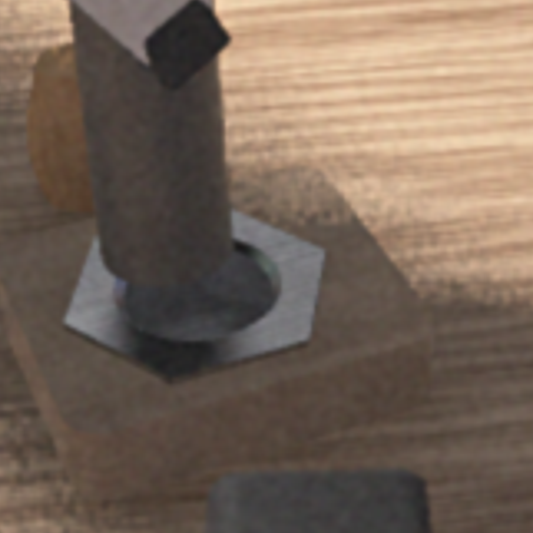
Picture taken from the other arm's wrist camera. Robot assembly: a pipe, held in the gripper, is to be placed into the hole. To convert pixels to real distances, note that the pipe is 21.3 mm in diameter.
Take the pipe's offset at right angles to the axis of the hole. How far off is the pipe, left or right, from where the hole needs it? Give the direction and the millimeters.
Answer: 4.4 mm left
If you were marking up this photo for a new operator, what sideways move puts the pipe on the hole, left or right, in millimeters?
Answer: Right, 4.4 mm
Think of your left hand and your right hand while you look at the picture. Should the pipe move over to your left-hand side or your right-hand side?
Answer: It should move over to the right-hand side.
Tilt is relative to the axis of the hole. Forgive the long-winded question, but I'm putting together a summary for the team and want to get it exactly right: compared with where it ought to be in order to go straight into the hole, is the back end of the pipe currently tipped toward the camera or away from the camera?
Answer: Away
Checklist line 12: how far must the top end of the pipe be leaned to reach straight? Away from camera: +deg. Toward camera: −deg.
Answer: -4°
